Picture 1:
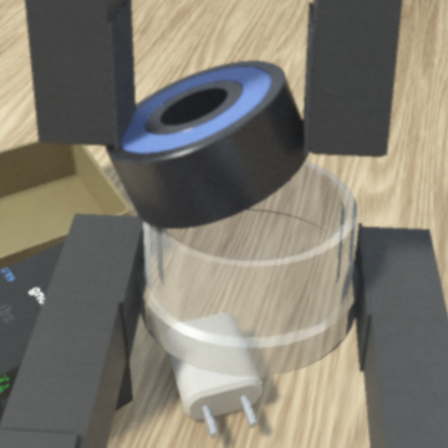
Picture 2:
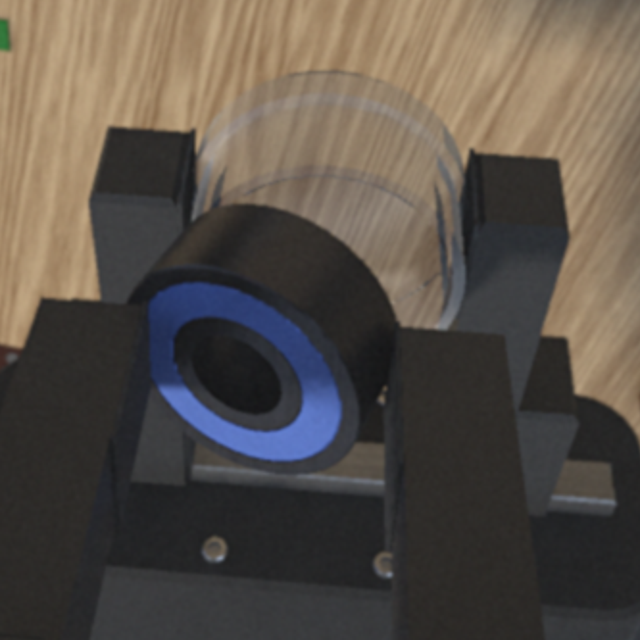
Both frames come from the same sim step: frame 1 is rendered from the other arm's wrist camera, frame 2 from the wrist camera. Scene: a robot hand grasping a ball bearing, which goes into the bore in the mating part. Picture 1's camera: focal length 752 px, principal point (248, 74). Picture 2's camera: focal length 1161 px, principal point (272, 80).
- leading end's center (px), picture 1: (221, 169)
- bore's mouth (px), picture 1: (250, 201)
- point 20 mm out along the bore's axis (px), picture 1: (252, 109)
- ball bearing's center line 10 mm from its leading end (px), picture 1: (202, 126)
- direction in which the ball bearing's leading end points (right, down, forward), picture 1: [0.35, 0.87, 0.35]
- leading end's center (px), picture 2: (281, 308)
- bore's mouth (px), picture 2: (323, 279)
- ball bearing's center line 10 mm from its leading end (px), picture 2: (250, 353)
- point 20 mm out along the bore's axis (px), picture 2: (317, 379)
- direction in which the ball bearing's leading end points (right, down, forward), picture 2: [0.43, -0.48, 0.76]
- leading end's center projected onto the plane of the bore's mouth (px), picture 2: (284, 276)
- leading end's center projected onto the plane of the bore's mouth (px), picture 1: (221, 200)
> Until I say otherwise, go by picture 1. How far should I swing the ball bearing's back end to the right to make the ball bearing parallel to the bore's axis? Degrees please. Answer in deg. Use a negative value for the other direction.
22
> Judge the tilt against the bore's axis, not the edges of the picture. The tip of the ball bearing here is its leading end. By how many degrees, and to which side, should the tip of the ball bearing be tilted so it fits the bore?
22° to the left
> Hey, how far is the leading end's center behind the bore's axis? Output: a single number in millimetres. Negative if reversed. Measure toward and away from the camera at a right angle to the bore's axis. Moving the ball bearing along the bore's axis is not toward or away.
0.2
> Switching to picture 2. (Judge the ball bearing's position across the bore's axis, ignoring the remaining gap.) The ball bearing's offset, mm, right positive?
-5.7 mm
